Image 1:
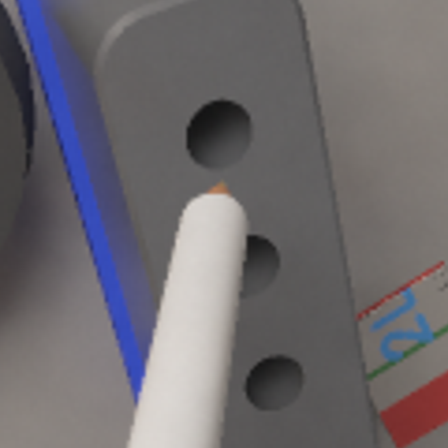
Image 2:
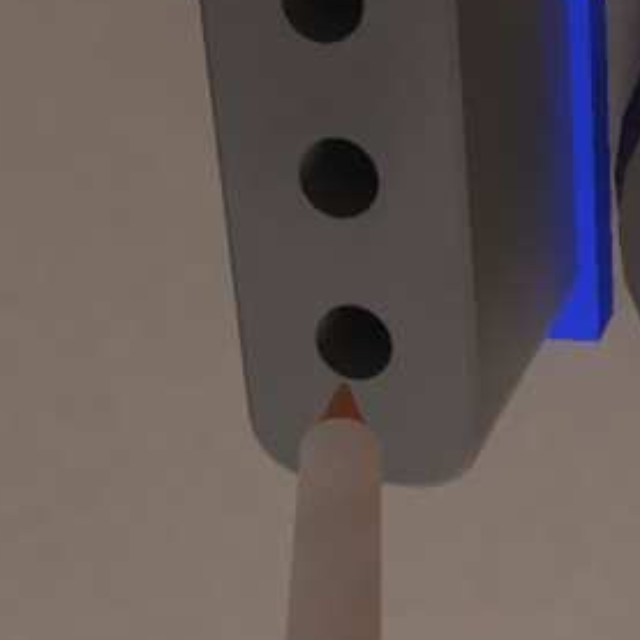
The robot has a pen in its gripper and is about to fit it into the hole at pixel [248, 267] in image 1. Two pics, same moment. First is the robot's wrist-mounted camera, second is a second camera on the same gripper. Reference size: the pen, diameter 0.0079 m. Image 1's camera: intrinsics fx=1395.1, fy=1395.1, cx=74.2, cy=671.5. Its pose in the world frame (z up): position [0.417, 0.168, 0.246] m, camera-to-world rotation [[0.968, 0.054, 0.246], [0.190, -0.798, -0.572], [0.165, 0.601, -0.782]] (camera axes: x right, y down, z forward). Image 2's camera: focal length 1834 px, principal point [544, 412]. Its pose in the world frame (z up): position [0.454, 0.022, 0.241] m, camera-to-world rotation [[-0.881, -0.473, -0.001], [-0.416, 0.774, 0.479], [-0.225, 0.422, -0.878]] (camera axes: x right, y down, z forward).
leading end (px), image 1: [221, 184]
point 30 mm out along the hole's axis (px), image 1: [312, 357]
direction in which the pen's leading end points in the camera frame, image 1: [0.14, -0.62, 0.77]
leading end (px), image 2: [343, 384]
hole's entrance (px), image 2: [338, 178]
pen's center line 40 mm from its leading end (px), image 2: [335, 606]
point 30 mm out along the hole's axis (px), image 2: [233, 279]
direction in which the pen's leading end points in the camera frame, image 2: [-0.08, -0.48, 0.87]
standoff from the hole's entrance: 13.3 mm
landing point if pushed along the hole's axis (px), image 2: [382, 335]
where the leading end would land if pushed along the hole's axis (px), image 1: [196, 151]

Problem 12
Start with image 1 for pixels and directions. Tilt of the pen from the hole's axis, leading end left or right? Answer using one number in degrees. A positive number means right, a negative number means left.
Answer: 17.8

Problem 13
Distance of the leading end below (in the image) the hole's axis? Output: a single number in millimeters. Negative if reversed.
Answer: -16.3

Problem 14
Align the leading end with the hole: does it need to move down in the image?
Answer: yes

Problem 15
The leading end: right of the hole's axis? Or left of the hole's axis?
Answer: left

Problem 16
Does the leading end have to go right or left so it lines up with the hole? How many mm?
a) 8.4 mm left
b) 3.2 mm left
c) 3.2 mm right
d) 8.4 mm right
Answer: d

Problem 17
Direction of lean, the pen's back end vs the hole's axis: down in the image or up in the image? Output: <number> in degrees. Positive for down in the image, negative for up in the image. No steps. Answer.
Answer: 1.0

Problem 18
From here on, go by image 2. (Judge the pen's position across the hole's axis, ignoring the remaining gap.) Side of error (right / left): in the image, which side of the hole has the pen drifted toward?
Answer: Right

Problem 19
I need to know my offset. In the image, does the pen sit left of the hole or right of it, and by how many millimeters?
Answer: Right of it, 4.2 mm

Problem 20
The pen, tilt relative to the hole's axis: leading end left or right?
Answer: left

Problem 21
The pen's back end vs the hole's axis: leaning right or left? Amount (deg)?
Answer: right, 17.5 degrees
